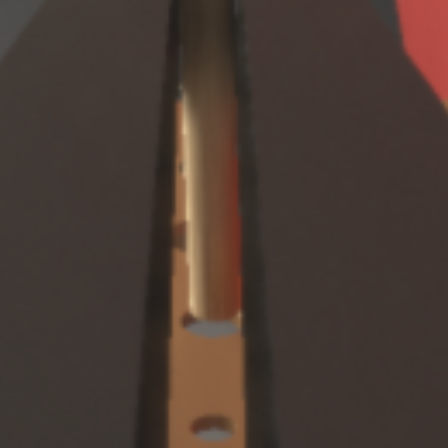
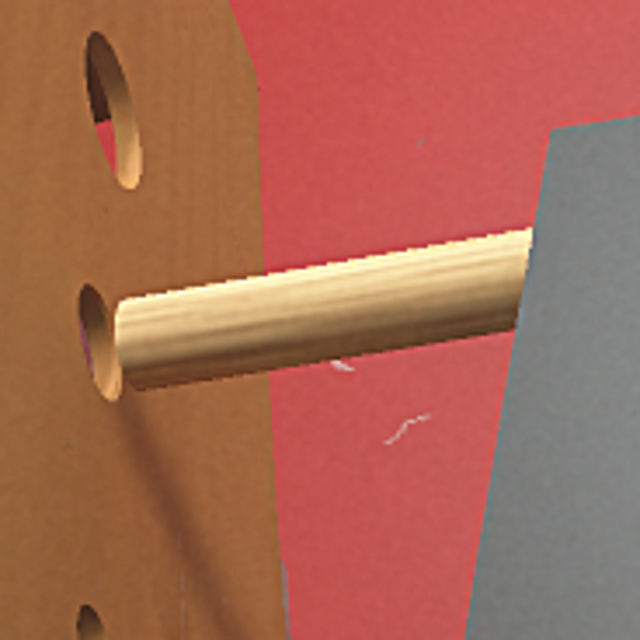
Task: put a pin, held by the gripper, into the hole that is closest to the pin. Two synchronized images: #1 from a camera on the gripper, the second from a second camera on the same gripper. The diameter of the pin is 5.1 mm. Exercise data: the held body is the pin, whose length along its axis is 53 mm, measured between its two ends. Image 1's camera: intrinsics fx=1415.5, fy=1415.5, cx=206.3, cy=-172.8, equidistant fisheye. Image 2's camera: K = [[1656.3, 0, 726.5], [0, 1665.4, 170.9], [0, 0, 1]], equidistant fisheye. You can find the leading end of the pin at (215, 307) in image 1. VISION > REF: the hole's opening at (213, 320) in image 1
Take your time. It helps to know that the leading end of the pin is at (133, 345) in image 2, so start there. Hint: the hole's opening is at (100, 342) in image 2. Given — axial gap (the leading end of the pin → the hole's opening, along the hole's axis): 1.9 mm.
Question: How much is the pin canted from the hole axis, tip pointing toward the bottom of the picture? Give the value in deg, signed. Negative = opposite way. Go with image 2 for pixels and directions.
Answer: -3
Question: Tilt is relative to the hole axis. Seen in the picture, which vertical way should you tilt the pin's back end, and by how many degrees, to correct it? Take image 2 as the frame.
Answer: Up, 3°
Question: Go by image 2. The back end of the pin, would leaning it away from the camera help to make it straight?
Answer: Yes
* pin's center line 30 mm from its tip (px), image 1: (207, 40)
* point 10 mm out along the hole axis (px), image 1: (213, 234)
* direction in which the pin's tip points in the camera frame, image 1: [0.03, 0.96, 0.28]
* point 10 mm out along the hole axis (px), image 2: (268, 302)
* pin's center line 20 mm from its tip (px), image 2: (480, 287)
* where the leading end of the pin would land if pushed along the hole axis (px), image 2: (101, 353)
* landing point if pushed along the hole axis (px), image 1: (215, 323)
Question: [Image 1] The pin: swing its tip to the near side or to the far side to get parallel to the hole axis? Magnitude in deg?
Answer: near side, 6°
